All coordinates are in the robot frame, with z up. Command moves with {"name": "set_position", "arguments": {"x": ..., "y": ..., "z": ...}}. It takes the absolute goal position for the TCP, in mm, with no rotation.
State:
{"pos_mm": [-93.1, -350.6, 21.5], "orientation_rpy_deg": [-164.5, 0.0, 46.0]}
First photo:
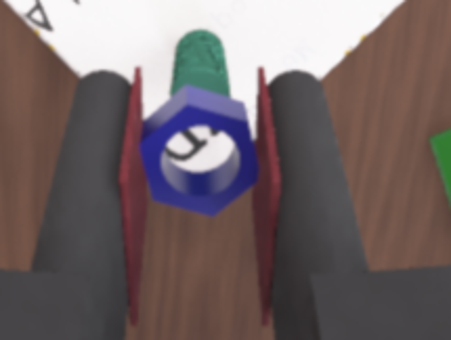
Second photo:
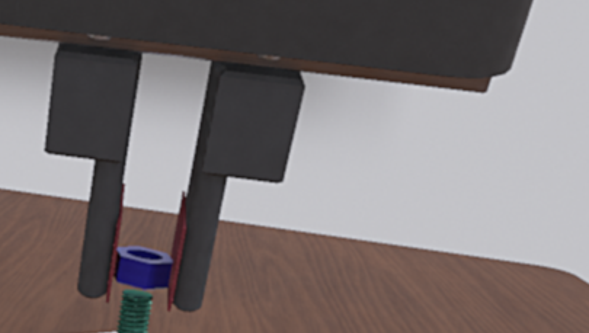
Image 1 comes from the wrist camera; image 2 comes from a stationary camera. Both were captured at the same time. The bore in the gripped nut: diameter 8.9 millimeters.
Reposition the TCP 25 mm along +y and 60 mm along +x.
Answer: {"name": "set_position", "arguments": {"x": -33.1, "y": -325.6, "z": 21.5}}
